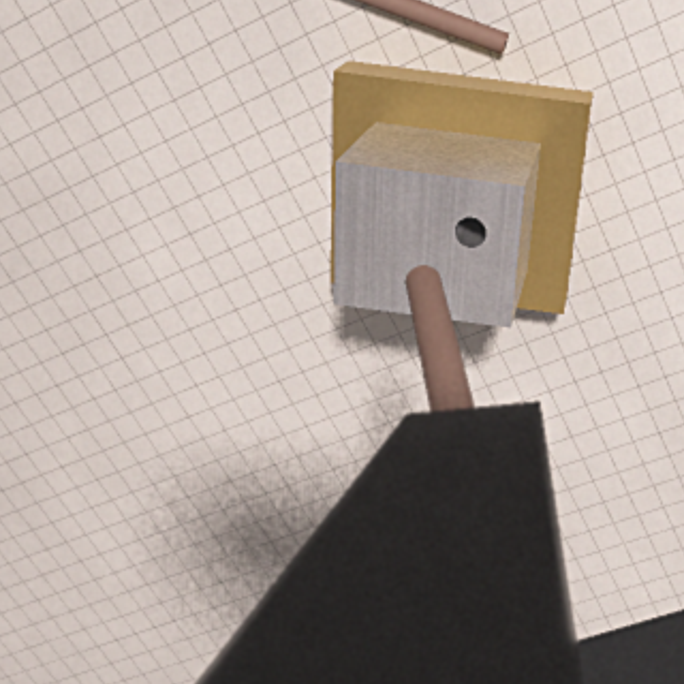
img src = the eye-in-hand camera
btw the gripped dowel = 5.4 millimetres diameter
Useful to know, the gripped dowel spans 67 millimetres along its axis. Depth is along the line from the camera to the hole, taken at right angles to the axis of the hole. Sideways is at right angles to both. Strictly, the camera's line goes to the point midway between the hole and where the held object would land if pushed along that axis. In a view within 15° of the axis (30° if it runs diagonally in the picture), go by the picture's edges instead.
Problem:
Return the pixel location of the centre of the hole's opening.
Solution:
[470, 232]
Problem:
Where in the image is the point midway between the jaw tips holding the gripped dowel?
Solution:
[482, 463]
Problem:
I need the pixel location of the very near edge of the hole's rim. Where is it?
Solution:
[477, 219]
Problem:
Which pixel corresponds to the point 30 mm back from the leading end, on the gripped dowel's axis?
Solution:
[444, 375]
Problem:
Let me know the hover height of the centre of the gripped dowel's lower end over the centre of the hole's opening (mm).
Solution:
74.1 mm
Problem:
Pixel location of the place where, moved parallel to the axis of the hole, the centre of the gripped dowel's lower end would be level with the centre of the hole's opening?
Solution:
[487, 159]
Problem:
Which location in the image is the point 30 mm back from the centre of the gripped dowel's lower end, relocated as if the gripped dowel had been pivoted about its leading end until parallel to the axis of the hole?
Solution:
[379, 365]
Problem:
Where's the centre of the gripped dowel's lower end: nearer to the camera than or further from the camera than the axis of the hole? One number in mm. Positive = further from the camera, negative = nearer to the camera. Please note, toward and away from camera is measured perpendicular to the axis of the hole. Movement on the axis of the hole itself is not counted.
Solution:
-16.6
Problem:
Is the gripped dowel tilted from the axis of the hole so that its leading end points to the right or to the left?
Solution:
left
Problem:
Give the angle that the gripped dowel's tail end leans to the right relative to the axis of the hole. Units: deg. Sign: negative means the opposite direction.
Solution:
16
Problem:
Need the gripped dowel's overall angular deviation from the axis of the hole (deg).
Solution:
16 degrees
